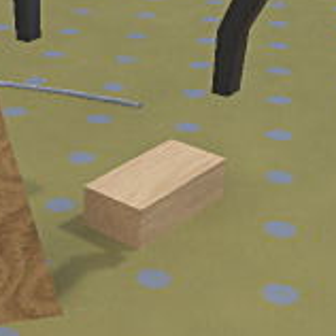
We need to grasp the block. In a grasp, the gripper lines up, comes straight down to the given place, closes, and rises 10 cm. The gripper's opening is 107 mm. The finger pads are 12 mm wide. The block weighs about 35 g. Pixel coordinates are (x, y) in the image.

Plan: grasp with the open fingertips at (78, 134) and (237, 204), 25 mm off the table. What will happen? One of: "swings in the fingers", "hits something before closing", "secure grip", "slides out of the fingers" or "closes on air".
closes on air
